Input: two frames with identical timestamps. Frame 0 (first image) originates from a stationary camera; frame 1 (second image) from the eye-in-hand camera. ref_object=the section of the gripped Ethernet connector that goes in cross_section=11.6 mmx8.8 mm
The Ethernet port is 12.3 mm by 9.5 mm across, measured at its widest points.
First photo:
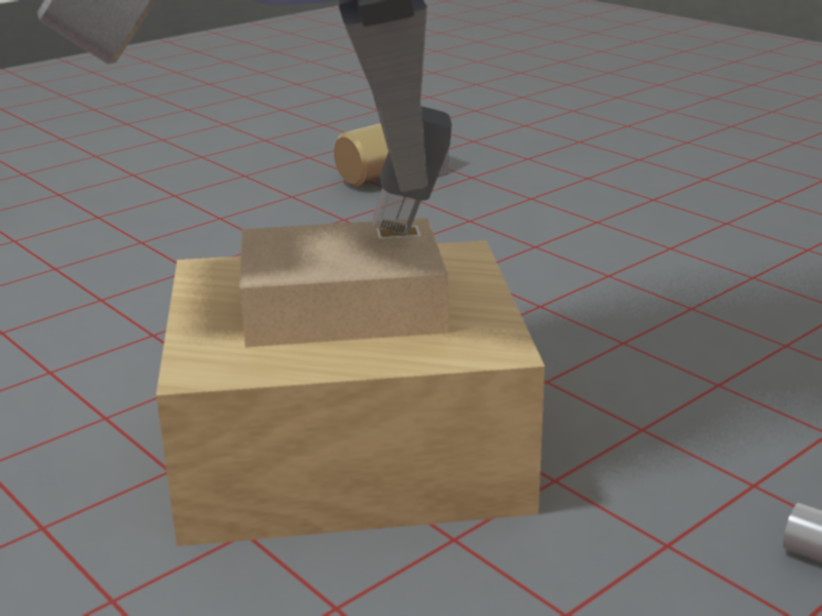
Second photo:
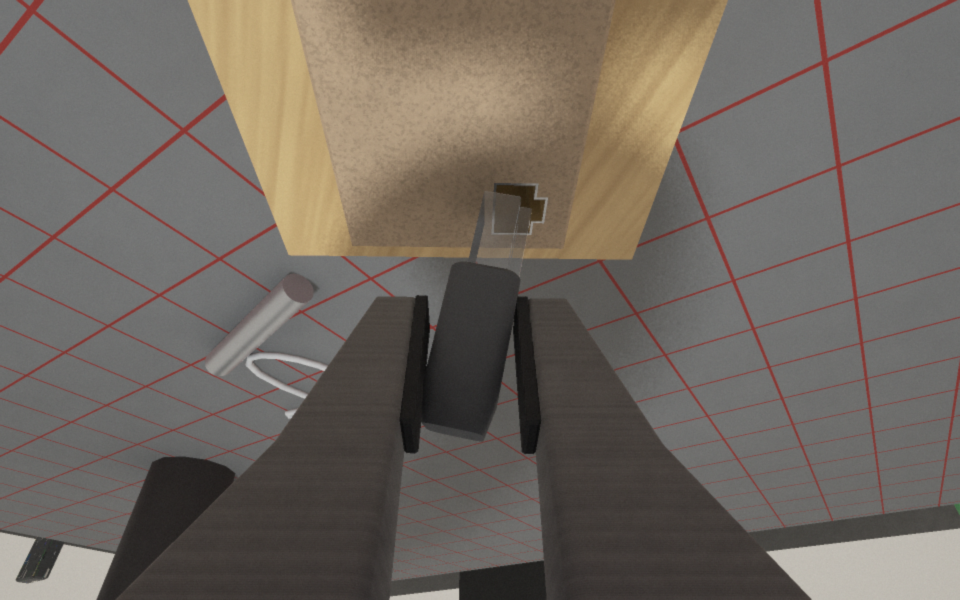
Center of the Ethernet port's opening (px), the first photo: x=398, y=232
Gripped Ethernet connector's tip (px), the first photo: x=389, y=226
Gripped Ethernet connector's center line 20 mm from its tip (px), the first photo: x=409, y=174
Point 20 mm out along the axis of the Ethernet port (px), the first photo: x=397, y=174
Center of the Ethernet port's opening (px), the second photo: x=513, y=210
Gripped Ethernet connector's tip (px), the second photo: x=502, y=209
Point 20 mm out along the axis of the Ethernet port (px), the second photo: x=518, y=289
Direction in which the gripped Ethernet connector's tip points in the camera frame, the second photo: [0.20, -0.92, 0.34]
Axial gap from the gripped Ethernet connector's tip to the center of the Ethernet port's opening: 3 mm
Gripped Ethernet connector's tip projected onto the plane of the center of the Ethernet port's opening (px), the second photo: x=501, y=198
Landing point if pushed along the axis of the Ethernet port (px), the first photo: x=390, y=235

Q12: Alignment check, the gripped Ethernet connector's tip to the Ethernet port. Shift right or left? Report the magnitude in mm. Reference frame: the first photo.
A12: Right, 3 mm

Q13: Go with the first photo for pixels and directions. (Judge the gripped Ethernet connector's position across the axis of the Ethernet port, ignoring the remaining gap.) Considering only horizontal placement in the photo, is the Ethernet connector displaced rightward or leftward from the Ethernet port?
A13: It's displaced leftward.

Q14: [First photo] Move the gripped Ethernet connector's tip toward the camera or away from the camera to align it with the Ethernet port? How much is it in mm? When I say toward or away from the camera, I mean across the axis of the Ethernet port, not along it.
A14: Away, 3 mm

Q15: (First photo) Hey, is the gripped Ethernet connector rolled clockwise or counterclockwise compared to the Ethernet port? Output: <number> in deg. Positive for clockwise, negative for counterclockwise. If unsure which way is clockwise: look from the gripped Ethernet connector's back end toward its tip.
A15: 0

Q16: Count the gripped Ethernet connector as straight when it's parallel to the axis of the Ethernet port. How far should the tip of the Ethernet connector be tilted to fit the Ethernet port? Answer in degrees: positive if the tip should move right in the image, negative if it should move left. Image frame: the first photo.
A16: +19°

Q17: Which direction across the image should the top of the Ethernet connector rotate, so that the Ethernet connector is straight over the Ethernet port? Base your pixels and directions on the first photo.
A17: Left

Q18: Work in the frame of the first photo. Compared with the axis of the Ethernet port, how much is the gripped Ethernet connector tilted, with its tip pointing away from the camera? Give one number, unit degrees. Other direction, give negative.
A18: +10

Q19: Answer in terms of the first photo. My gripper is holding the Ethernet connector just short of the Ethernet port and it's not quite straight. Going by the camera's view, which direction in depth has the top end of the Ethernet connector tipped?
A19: Toward the camera

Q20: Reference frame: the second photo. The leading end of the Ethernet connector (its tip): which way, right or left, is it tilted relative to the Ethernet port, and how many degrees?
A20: Right, 13°
